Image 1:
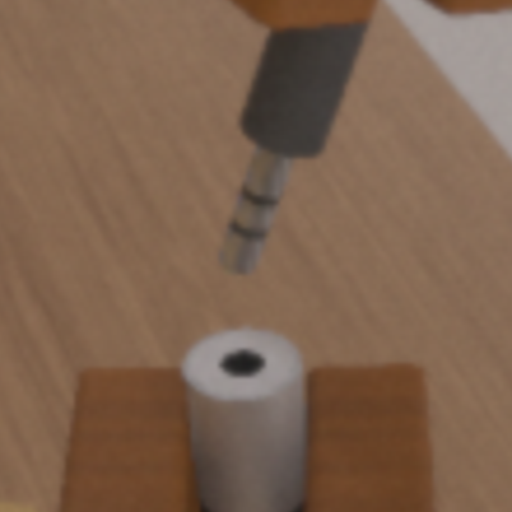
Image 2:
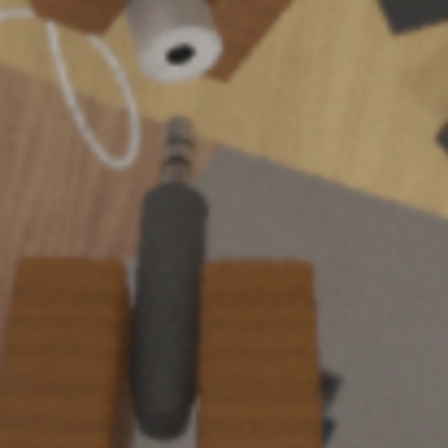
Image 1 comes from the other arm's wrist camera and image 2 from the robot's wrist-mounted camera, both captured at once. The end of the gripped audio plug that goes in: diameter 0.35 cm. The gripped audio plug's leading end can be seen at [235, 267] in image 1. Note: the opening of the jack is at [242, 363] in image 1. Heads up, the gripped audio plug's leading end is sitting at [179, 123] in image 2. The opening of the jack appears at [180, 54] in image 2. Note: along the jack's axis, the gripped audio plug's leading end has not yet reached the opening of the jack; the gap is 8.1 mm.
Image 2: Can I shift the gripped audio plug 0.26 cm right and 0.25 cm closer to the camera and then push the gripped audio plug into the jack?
Not yet. Tilt the gripped audio plug's tail end 14° right and 14° farther from the camera, pivoting on its tip. Then make that move, and guide it straight in.
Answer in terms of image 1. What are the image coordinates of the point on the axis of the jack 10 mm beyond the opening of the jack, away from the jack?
[235, 272]
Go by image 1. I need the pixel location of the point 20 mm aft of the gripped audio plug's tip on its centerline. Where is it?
[303, 73]
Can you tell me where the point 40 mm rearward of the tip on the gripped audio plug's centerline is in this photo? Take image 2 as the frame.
[164, 388]
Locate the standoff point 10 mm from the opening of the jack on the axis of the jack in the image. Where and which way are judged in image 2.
[200, 117]
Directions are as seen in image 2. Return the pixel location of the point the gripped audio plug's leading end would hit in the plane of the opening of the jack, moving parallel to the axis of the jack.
[164, 72]
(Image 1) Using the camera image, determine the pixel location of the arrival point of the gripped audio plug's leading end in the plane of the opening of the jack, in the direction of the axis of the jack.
[241, 339]
